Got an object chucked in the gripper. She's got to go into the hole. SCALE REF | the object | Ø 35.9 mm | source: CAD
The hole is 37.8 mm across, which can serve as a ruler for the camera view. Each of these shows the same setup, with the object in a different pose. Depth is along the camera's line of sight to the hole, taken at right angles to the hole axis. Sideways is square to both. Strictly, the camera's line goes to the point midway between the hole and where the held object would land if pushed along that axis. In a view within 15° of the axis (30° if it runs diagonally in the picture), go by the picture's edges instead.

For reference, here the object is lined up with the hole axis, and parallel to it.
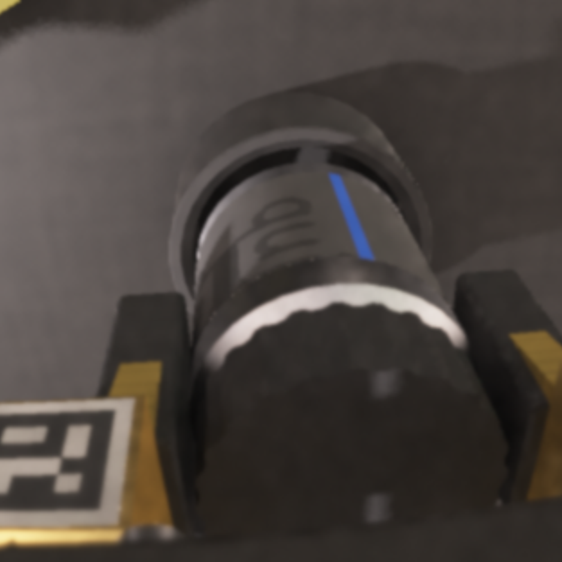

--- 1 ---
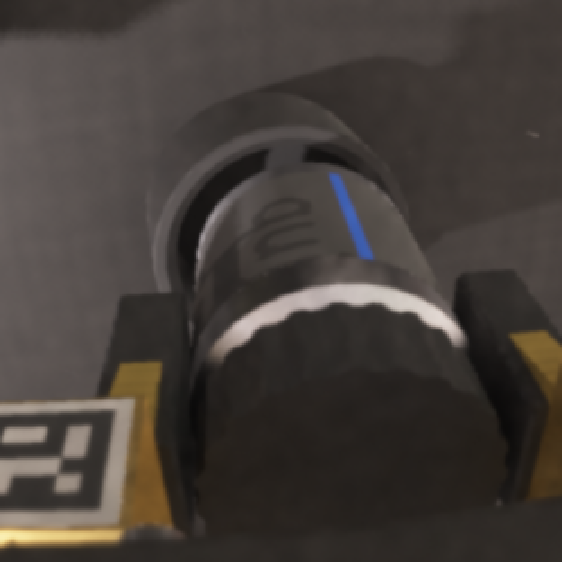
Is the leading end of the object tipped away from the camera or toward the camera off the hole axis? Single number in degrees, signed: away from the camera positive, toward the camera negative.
3
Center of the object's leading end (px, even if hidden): (303, 258)
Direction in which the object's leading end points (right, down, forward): [-0.11, -0.49, 0.86]

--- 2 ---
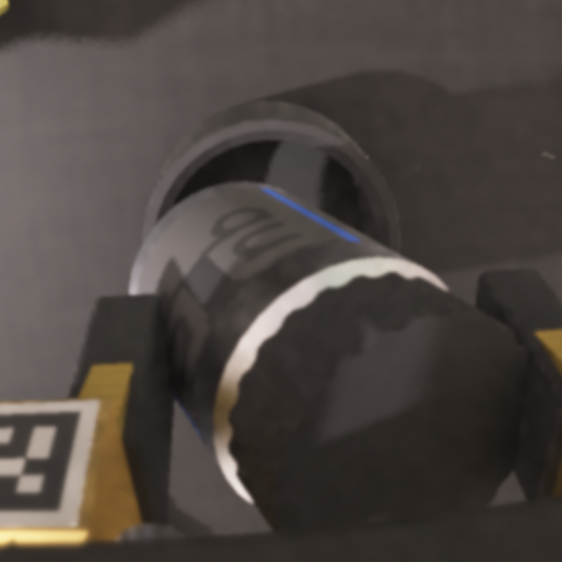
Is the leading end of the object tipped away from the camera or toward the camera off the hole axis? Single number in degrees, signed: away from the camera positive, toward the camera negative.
-2
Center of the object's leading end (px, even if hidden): (229, 283)
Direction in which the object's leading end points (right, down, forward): [-0.46, -0.34, 0.82]
